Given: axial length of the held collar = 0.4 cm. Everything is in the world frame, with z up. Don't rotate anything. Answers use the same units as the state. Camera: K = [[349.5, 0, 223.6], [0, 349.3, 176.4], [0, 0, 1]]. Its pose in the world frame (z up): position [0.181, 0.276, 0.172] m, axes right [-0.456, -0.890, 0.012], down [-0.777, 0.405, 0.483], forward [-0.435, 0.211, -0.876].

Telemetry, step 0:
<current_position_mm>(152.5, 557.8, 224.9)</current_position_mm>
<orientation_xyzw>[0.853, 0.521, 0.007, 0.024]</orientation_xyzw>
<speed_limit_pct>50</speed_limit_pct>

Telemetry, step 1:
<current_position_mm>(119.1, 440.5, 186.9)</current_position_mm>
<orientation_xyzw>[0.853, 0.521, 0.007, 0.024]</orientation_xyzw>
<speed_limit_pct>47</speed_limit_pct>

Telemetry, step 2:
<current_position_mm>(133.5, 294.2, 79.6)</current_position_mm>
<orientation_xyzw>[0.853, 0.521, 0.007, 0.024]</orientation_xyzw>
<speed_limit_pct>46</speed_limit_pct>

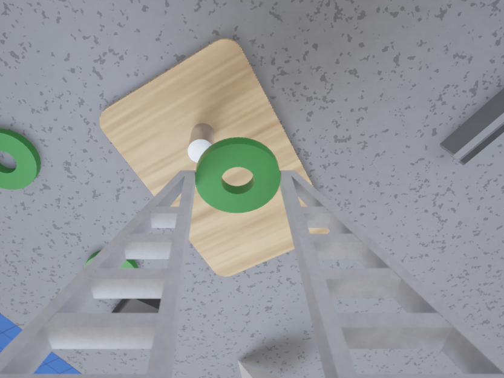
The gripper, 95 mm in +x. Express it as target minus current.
(95.0, 0.0, 0.0)

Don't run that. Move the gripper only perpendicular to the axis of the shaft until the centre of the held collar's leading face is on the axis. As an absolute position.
(138.9, 304.8, 79.6)
